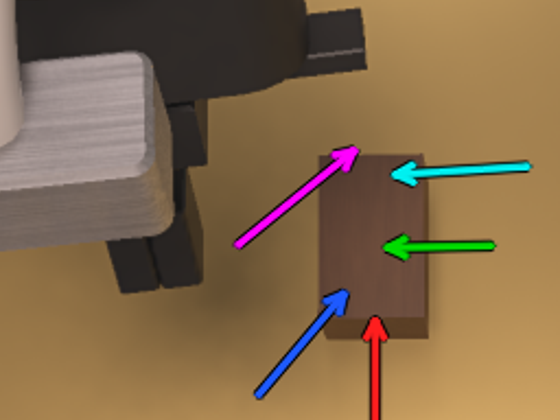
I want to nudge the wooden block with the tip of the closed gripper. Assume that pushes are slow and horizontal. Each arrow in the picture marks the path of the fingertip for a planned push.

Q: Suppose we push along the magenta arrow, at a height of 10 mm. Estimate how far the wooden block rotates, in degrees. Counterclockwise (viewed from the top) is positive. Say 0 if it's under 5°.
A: -30
